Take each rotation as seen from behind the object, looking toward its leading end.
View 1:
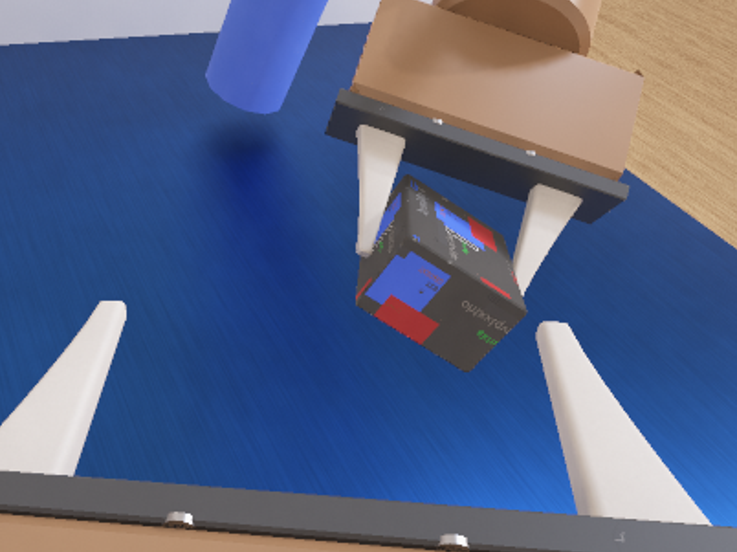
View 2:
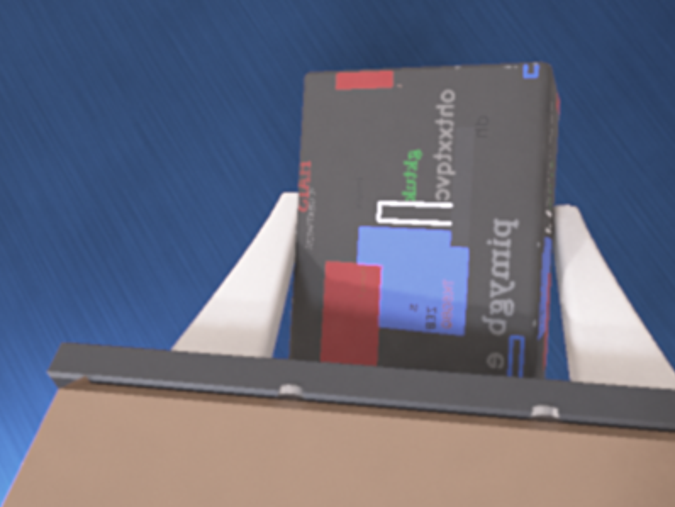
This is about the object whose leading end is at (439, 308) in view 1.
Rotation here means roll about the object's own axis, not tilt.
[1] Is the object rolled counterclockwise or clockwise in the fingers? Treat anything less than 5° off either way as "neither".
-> counterclockwise
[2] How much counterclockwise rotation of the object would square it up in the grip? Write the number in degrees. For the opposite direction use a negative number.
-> -14
